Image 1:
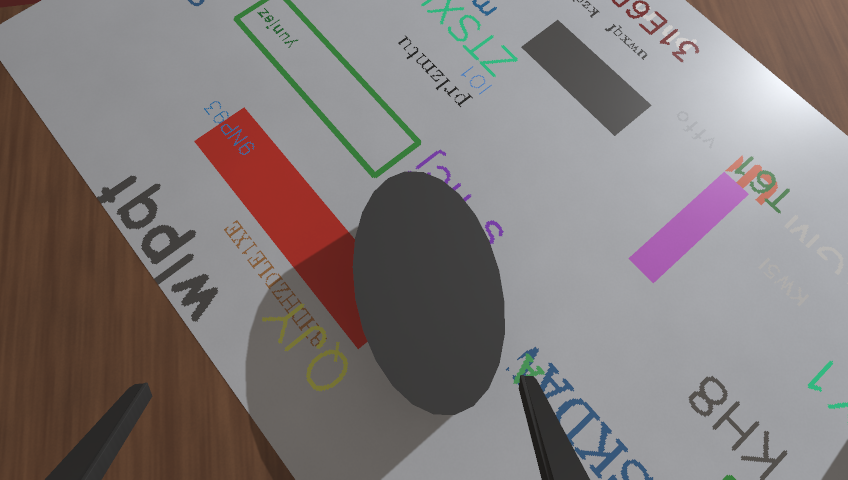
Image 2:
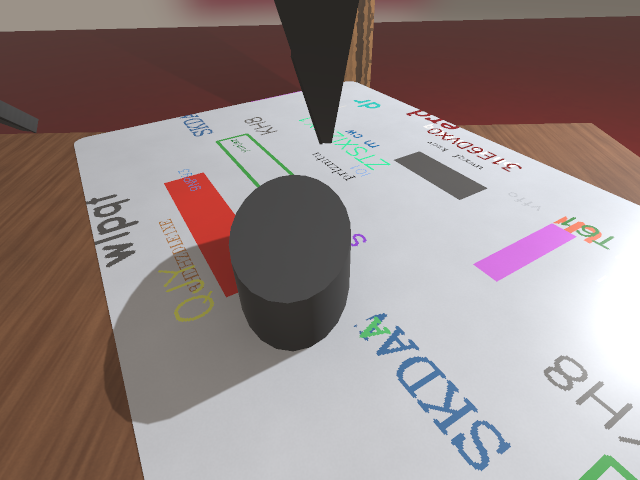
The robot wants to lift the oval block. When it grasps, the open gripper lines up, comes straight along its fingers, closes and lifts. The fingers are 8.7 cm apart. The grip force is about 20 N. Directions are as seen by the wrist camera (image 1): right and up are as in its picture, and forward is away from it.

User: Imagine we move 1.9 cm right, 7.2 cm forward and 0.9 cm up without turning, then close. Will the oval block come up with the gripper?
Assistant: Yes

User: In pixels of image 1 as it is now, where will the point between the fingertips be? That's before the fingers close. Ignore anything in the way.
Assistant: [419, 306]

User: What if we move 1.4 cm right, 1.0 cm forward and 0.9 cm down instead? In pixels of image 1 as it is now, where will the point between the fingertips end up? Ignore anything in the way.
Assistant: [397, 409]

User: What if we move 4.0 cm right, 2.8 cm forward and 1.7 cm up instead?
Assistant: [490, 300]
